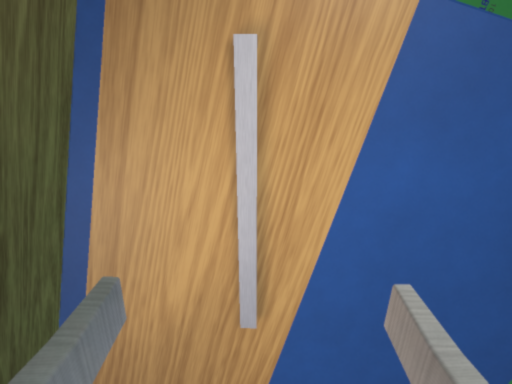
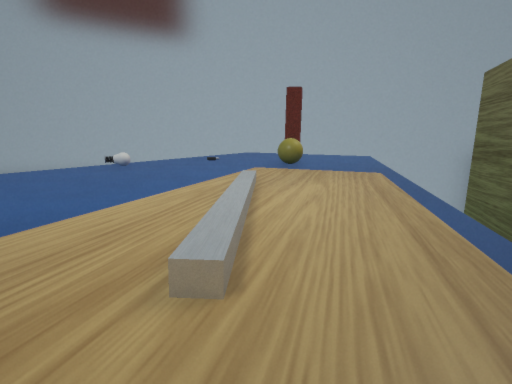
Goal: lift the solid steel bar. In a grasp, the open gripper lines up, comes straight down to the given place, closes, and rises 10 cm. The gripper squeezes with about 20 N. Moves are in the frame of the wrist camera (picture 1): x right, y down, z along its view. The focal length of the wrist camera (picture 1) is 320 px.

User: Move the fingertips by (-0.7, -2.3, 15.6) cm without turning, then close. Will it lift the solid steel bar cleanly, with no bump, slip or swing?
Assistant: No

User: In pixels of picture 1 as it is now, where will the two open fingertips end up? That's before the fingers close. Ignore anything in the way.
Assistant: (190, 211) and (303, 214)

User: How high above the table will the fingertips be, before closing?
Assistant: 2.1 cm

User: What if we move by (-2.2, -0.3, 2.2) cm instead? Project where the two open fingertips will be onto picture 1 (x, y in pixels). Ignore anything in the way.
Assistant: (93, 276) and (316, 282)

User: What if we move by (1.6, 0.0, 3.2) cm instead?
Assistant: (185, 276) and (394, 282)

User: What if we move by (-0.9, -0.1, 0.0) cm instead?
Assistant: (98, 296) and (362, 303)

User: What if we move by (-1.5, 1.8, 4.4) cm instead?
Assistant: (130, 306) and (322, 311)
